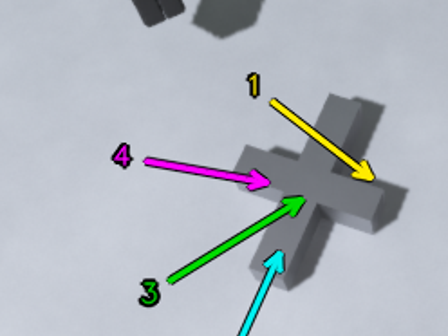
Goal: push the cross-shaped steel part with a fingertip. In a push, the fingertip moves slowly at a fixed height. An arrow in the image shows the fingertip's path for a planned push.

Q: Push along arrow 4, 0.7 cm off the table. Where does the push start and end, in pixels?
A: From [146, 161] to [265, 182]

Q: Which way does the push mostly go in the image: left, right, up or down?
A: right

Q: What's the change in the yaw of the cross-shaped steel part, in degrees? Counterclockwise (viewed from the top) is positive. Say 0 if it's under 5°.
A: 0
